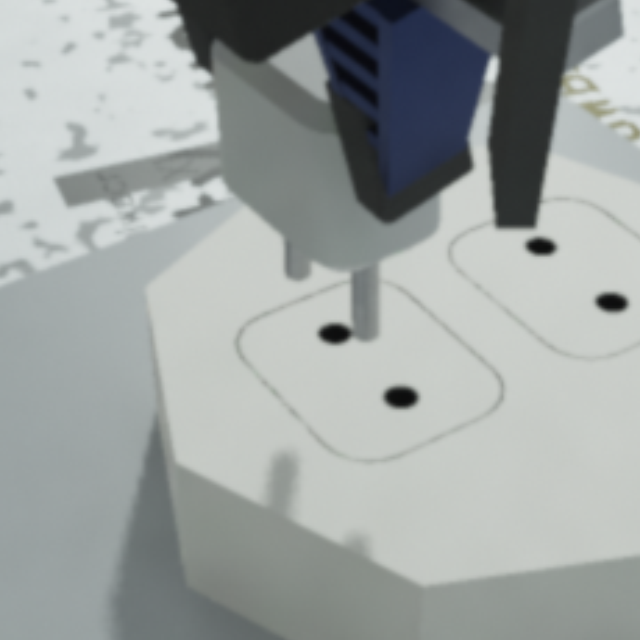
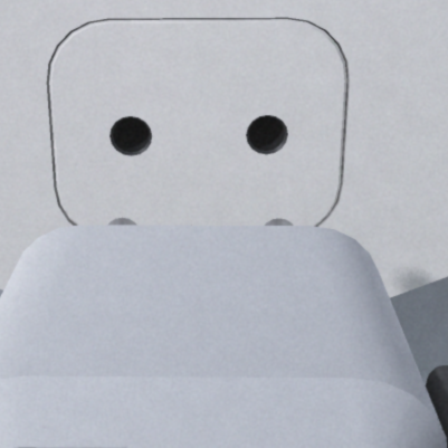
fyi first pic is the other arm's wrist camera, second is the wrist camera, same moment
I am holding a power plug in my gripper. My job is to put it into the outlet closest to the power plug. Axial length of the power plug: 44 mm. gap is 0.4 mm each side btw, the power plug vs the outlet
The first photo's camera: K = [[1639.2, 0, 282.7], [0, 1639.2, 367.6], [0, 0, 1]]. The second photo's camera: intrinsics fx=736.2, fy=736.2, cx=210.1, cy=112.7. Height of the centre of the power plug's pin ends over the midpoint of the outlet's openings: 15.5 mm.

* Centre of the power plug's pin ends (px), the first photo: (331, 304)
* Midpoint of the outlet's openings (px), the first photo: (367, 364)
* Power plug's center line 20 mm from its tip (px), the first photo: (328, 196)
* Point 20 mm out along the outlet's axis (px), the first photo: (369, 266)
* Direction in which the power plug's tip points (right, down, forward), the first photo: [0.04, 0.78, 0.63]
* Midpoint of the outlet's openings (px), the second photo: (199, 135)
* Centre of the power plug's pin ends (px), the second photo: (200, 232)
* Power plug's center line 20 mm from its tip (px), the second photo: (196, 328)
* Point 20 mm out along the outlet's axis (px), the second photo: (202, 195)
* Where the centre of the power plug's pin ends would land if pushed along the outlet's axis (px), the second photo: (198, 181)
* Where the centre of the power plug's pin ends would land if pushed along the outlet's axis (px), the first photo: (331, 379)

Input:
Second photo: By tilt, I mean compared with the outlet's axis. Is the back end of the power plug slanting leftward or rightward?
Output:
It slants leftward.

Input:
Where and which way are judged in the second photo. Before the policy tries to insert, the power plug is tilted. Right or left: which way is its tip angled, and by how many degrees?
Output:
Right, 2 degrees

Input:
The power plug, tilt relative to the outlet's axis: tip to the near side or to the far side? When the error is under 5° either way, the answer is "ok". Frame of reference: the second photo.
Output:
ok

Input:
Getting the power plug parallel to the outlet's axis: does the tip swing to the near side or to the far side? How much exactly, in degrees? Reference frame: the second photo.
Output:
0°

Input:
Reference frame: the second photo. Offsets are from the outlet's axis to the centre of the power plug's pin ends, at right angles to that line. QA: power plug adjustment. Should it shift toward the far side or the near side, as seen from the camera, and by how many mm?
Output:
Near side, 7.0 mm

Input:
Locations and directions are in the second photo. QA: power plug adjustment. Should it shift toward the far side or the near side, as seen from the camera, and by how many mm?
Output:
Near side, 7.0 mm

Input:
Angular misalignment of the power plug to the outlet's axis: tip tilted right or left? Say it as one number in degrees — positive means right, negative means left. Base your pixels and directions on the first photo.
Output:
1

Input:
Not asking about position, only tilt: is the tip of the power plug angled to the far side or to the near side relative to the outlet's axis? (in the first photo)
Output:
Near side

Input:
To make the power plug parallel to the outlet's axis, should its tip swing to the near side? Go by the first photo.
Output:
No
